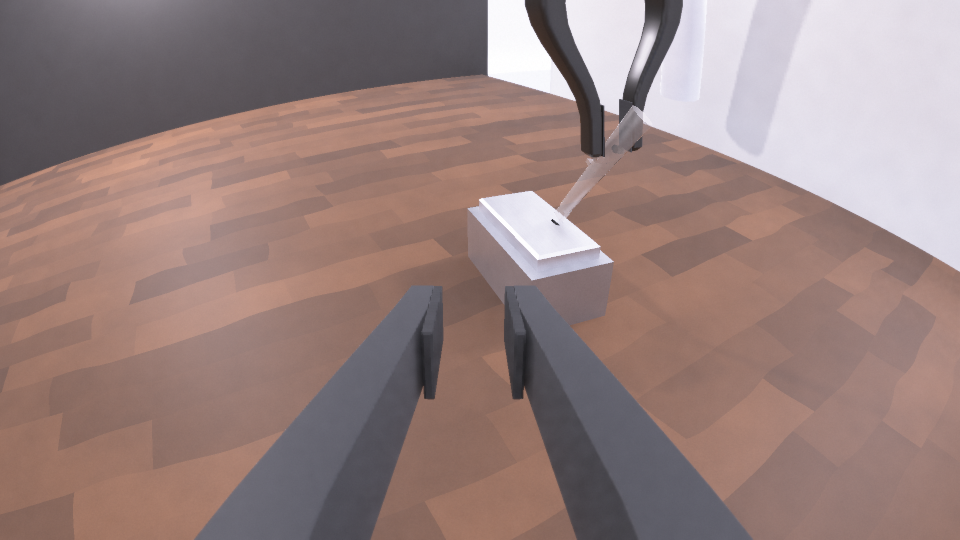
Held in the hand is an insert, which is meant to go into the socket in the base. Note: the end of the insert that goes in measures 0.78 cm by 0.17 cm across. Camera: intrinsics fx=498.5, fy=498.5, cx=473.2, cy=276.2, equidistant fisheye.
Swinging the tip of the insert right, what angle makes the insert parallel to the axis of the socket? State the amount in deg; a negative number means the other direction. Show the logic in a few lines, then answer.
Tip at (557, 216)
50 mm back along its center line: (615, 147)
If it were straight, that would be at (563, 122)
The difference has a component of 52.6 px right
At about 2.12 px/mm, that's 52.6 / 2.12 = 24.8 mm
Its top leans asin(24.8 / 50) = 30° that way, so its tip points left
Answer: +30
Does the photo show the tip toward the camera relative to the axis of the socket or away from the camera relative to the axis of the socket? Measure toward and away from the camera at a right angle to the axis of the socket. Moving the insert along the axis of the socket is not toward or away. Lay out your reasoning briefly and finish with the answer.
Tip at (557, 216), socket at (554, 222)
Gap along the axis ≈ 2.0 mm
Pushed straight in, it lands at (557, 220)
Its miss has a component of 2.4 px away from the camera
Scale that way ≈ 0.84 px/mm
Offset = 2.4 / 0.84 = 2.9 mm
Answer: away
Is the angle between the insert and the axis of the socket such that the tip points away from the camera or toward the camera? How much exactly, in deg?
away, 12°
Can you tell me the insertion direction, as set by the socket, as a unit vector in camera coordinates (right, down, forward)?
[0.01, 0.85, 0.53]
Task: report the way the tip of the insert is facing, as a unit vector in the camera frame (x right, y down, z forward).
[-0.45, 0.58, 0.68]
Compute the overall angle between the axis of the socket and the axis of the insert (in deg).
32°
